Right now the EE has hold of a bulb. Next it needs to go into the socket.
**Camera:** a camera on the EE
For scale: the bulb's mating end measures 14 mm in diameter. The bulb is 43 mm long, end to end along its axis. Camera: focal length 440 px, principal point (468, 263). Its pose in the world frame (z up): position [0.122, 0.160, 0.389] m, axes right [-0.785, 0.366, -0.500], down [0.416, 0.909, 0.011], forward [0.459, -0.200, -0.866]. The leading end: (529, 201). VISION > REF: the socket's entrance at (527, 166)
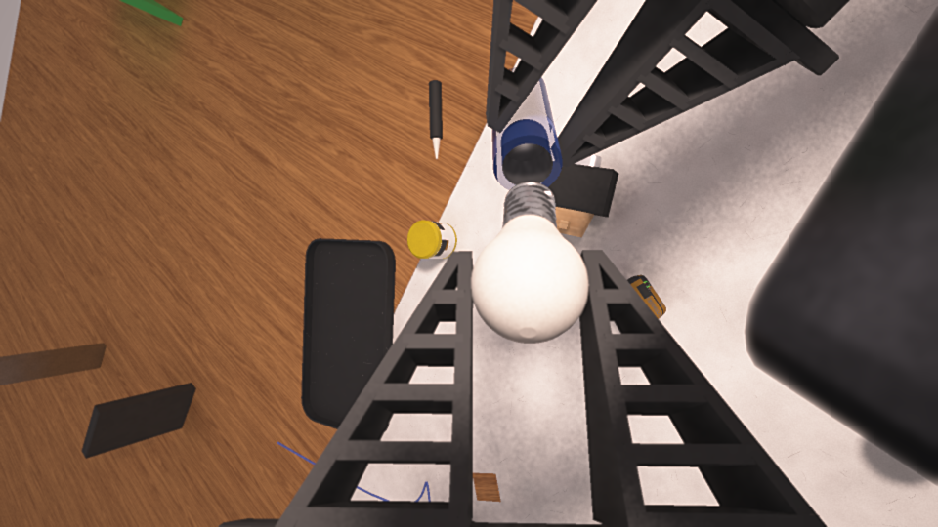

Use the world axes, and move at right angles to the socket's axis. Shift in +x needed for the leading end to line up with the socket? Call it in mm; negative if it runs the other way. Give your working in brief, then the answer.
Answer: Move right ≈ 0.6 mm, along [-0.89, 0.28, -0.36]
Move away from the camera ≈ -1.7 mm, along [0.46, 0.55, -0.70]
x: 0.6 × -0.89 + -1.7 × 0.46 = -1.3 mm
Final answer: -1.3
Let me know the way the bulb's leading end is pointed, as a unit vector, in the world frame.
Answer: [-0.07, -0.76, -0.65]
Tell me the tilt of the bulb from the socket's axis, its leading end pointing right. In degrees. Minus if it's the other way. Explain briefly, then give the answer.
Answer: Leading end at (529, 201)
30 mm back along its center line: (528, 285)
If it were straight, that would be at (539, 284)
The difference has a component of 10.5 px left
At about 4.5 px/mm, that's 10.5 / 4.5 = 2.3 mm
Its back end leans asin(2.3 / 30) = 4° that way, so its leading end points right
Final answer: 4
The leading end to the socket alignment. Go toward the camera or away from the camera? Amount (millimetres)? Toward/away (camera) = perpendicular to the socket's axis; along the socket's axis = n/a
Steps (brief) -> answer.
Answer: Leading end at (529, 201), socket at (527, 166)
Gap along the axis ≈ 14.1 mm
Pushed straight in, it lands at (526, 171)
Its miss has a component of 5.0 px away from the camera
Scale that way ≈ 2.88 px/mm
Offset = 5.0 / 2.88 = 1.7 mm
Final answer: Toward, 1.7 mm
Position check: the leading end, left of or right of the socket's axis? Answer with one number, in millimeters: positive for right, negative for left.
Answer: -0.6
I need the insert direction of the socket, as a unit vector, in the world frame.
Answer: [0.00, -0.79, -0.62]
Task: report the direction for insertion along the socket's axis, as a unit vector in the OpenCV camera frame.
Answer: [0.02, -0.72, 0.69]
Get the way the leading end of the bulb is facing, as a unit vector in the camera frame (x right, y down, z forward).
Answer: [0.10, -0.72, 0.68]
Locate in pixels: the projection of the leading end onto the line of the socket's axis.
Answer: (531, 196)
